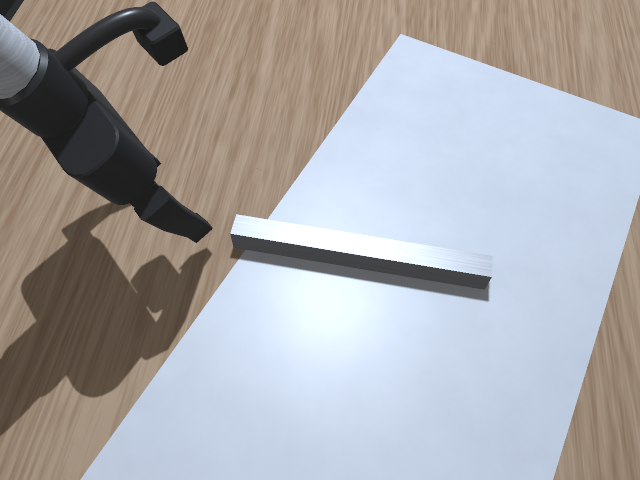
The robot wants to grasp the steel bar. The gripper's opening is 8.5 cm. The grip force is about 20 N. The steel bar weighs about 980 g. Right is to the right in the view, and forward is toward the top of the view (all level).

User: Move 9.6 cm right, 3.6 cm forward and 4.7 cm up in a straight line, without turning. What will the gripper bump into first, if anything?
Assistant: Nothing
